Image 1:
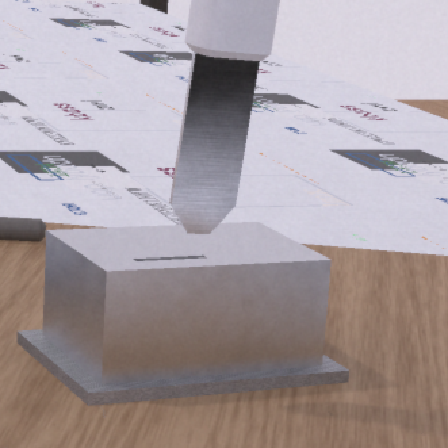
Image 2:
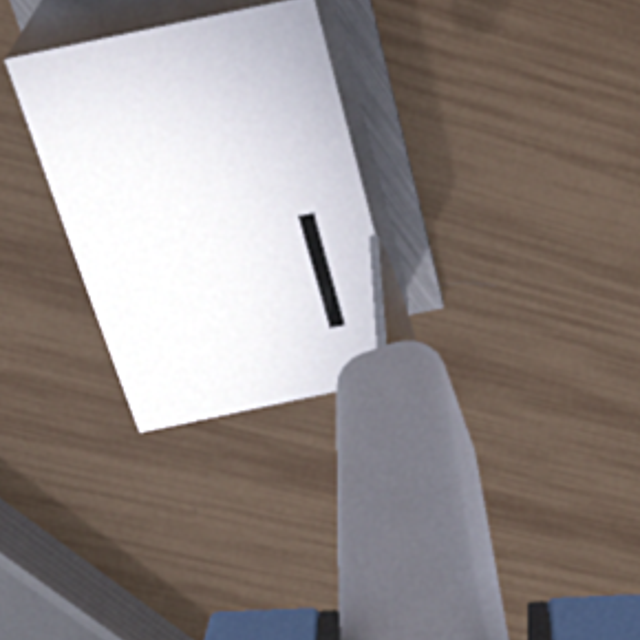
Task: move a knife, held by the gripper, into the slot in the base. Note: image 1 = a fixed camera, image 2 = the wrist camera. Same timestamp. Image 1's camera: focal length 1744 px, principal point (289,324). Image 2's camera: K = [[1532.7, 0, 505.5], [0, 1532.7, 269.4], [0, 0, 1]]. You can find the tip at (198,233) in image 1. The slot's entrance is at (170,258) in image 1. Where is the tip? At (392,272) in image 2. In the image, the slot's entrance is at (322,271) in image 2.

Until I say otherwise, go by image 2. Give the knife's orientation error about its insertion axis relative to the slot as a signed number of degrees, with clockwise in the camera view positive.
-5°

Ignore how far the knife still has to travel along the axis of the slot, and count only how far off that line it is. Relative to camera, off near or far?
Near

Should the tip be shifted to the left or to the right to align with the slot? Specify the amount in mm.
left, 11 mm

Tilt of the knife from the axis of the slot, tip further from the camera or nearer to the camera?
further

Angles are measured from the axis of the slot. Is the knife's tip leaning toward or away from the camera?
It's leaning away from the camera.

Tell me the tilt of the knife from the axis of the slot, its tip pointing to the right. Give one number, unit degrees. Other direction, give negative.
-1
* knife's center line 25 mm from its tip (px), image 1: (213,141)
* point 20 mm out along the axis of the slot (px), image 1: (174,185)
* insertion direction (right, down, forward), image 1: [-0.07, 0.96, 0.28]
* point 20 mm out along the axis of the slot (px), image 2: (318,334)
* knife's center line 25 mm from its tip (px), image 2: (399,340)
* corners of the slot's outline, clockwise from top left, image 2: (297,215), (314,212), (345,325), (329,328)
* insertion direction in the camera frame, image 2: [-0.08, -0.46, 0.88]
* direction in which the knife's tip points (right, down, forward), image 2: [-0.11, -0.38, 0.92]
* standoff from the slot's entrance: 10 mm
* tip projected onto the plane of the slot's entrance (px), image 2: (391,244)
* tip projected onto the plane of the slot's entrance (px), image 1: (195,268)

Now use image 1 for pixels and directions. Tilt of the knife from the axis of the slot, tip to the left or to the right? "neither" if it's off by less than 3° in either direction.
left

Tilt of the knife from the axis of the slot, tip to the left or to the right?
left
